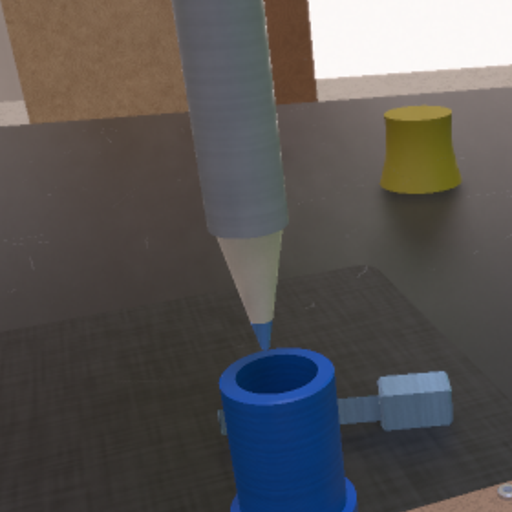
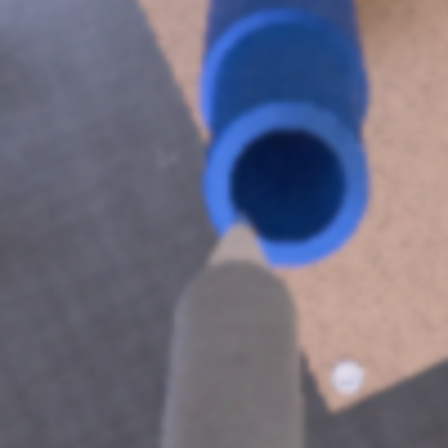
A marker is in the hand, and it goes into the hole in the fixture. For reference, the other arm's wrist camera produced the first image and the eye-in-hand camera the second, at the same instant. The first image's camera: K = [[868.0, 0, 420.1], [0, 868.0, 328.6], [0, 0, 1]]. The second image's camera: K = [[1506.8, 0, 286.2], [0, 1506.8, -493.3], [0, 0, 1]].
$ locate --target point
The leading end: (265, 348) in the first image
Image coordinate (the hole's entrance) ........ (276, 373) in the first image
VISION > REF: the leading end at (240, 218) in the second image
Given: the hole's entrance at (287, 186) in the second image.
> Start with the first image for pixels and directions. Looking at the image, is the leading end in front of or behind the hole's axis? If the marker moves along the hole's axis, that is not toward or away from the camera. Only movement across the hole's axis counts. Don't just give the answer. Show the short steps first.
The first image: leading end at (265, 348), hole at (276, 373)
The second image: leading end at (240, 218), hole at (287, 186)
Let g be the gap along the axis, d the offset away from the first image's camera, and s the offset to the right in the first image
s ≈ -1.5 mm
In the first image it looks 4.8 mm out along the axis: 0.88 g + 0.47 d = 4.8
In the second image it looks -6.1 mm across the axis (right is positive): 0.98 d + 0.22 s = -6.1
Solving: g = 8.6 mm, d = -5.9 mm
Answer: In front

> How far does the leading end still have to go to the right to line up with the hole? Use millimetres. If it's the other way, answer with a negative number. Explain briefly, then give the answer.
Leading end at (265, 348), hole at (276, 373)
Gap along the axis ≈ 8.6 mm
Pushed straight in, it lands at (270, 389)
Its miss has a component of 8.0 px to the left
Scale that way ≈ 5.39 px/mm
Offset = 8.0 / 5.39 = 1.5 mm
Answer: 1.5

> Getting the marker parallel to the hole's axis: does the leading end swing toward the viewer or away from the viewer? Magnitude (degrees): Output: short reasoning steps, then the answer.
Leading end at (265, 348)
50 mm back along its center line: (226, 62)
If it were straight, that would be at (226, 62)
The difference has a component of 0.0 px toward the viewer
At about 0.97 px/mm, that's 0.0 / 0.97 = 0.0 mm
Its rear end leans asin(0.0 / 50) = 0° that way
Answer: 0 deg
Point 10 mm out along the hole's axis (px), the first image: (270, 326)
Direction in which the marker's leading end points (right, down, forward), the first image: [0.04, 0.90, 0.44]
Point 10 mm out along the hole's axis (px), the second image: (288, 222)
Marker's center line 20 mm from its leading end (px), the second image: (237, 303)
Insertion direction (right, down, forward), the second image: [-0.02, -0.01, 1.00]
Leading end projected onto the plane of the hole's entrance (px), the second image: (241, 186)
